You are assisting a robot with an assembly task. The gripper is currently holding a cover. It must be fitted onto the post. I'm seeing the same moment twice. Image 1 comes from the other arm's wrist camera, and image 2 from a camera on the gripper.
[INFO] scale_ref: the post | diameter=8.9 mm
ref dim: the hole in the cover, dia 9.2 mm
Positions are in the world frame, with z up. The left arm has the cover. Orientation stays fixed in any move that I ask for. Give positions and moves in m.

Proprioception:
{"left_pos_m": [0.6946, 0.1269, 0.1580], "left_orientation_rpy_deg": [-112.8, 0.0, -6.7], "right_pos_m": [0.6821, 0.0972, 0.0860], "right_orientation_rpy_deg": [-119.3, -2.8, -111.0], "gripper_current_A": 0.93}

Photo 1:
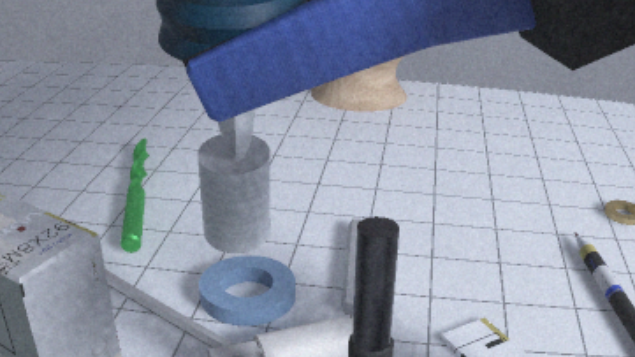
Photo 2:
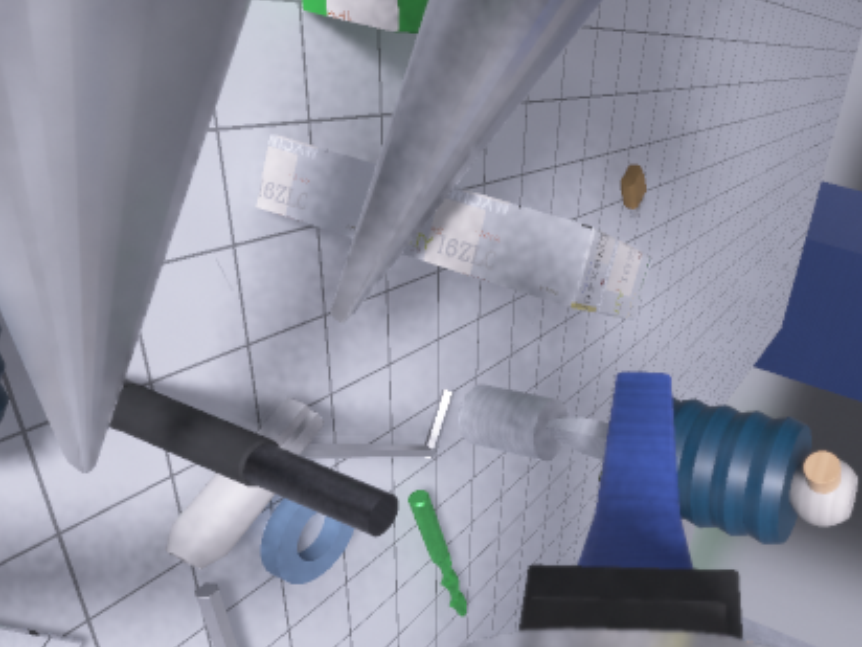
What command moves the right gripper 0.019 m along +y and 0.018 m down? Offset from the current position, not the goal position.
[0.0000, 0.0190, -0.0180]
